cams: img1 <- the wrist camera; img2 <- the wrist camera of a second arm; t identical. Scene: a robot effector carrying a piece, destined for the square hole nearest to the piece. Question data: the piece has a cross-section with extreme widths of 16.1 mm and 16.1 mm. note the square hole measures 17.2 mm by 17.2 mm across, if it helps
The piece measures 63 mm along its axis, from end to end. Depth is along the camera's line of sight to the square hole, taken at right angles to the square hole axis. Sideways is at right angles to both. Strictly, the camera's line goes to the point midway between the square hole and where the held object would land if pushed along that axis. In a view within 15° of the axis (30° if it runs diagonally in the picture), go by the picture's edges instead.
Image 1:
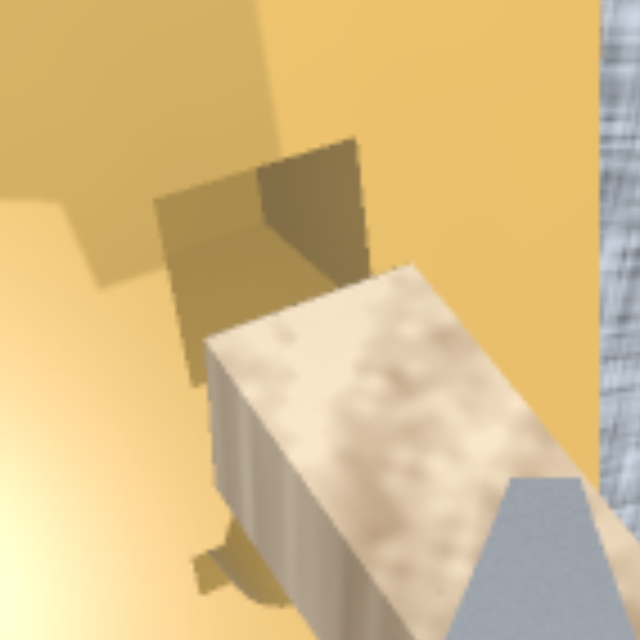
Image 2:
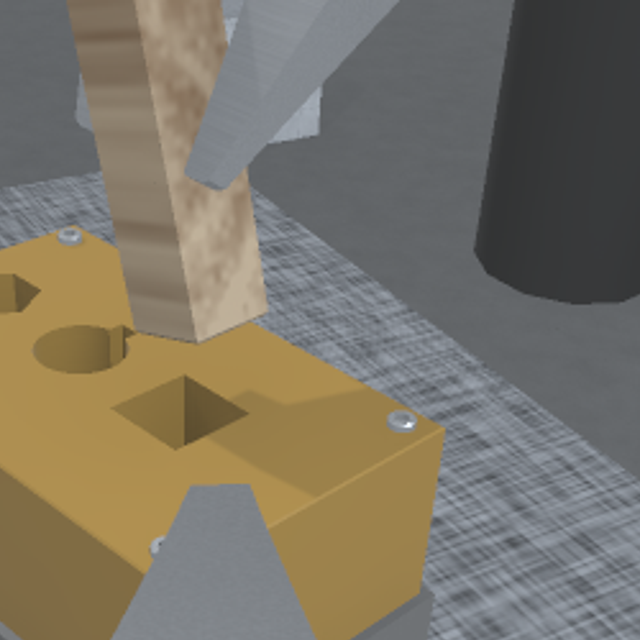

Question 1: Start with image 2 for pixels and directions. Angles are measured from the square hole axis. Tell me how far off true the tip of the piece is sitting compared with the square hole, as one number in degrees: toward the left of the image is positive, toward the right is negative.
-10°

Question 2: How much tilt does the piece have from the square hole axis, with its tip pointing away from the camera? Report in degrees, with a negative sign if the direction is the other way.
-12

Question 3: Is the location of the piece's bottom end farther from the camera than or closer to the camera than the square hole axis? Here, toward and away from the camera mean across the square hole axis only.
farther

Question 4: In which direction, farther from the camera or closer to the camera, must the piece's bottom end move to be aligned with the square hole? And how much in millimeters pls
closer, 3 mm

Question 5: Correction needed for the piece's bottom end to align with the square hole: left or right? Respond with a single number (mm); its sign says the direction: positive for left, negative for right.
4

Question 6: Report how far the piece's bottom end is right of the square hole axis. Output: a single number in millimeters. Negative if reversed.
4

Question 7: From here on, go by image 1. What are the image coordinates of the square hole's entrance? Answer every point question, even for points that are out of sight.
[273, 264]

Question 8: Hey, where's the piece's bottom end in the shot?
[306, 370]

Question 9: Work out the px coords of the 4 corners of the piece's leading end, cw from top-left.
[209, 335], [397, 267], [388, 400], [218, 469]

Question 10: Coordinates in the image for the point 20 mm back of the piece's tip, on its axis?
[451, 568]

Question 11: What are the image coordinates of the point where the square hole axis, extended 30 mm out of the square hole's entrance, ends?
[476, 448]

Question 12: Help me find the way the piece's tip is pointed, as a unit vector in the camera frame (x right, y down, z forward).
[-0.57, -0.71, 0.41]

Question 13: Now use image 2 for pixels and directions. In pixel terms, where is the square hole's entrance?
[180, 411]

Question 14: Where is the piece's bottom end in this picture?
[202, 325]

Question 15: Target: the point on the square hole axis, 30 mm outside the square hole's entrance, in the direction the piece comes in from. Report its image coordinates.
[179, 248]

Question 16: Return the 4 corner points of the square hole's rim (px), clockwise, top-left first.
[109, 407], [184, 374], [250, 414], [175, 450]

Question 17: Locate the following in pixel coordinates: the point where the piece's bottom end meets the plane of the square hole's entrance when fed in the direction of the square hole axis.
[201, 401]

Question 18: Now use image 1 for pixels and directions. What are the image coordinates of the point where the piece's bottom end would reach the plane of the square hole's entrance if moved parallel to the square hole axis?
[215, 283]
